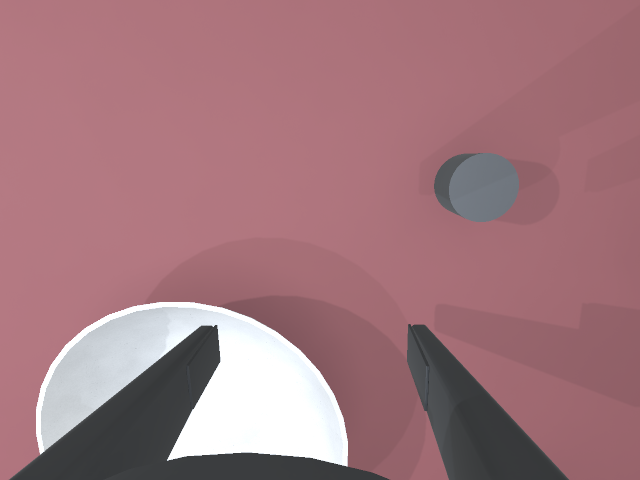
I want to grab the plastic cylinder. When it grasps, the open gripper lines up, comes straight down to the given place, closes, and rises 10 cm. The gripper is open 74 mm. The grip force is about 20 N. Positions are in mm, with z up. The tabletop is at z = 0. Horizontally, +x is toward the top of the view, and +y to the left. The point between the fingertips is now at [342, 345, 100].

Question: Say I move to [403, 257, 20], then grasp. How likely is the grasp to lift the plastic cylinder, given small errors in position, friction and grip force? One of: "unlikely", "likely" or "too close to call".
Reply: likely

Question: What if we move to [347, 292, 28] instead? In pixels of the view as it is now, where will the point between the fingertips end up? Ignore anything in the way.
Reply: [412, 275]

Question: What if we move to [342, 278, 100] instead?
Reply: [487, 346]

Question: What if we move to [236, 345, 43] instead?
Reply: [318, 457]

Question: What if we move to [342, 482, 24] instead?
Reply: [94, 277]

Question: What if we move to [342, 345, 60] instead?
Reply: [317, 303]

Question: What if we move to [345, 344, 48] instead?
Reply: [320, 290]

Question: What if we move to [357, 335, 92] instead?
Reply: [340, 301]

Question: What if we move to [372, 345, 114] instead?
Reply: [309, 280]
